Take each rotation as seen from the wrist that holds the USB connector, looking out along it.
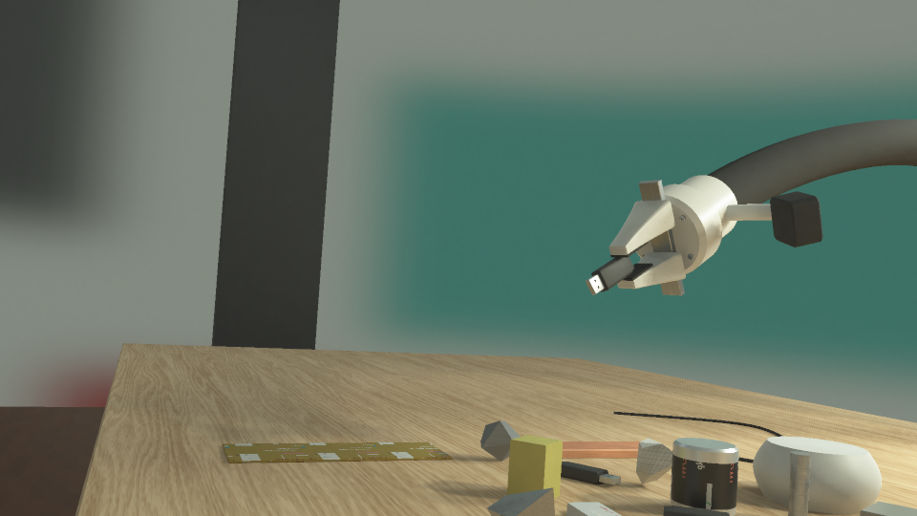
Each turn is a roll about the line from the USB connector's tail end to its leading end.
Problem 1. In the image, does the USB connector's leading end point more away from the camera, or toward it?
Toward

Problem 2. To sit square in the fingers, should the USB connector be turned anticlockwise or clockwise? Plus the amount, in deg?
Anticlockwise, 18 degrees
